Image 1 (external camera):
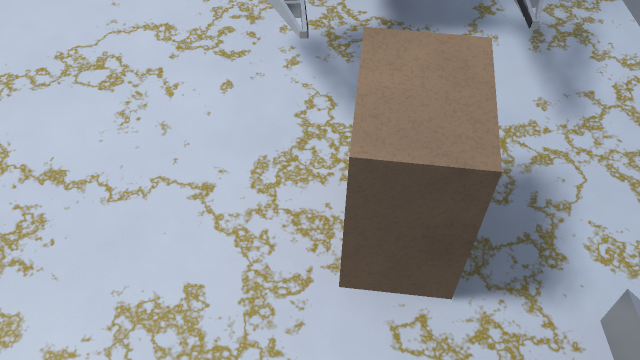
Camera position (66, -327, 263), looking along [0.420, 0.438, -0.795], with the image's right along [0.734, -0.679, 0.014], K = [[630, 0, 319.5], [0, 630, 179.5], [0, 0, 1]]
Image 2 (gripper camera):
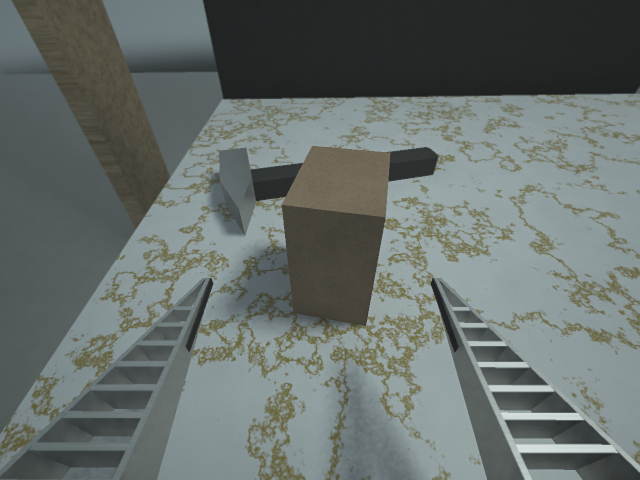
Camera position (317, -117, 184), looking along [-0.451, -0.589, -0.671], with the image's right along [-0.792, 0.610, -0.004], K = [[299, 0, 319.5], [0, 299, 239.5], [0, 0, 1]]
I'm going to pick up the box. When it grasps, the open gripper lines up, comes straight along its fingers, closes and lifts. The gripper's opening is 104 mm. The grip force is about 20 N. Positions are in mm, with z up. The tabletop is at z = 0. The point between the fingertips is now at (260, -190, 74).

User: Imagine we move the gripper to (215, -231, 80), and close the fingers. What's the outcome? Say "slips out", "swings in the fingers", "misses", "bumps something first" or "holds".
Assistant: holds

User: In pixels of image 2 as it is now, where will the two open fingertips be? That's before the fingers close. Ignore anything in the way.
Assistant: (254, 199) and (424, 199)
